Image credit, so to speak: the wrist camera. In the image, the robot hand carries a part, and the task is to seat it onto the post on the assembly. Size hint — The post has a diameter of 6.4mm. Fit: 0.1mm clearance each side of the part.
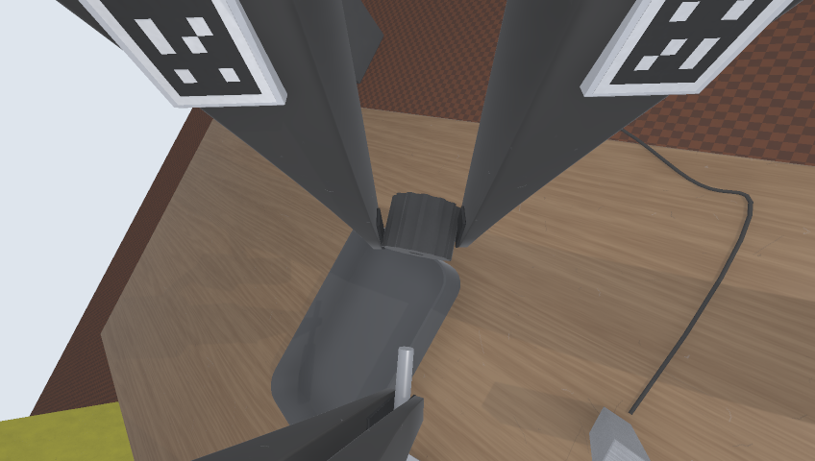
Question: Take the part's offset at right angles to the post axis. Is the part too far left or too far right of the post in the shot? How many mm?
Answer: Right, 1.1 mm
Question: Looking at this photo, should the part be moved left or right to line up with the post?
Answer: It should be moved left.
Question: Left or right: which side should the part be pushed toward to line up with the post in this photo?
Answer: left
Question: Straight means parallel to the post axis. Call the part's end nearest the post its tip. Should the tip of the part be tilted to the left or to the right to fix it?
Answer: The tip should be tilted to the right.
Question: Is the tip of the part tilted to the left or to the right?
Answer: The tip is tilted to the left.
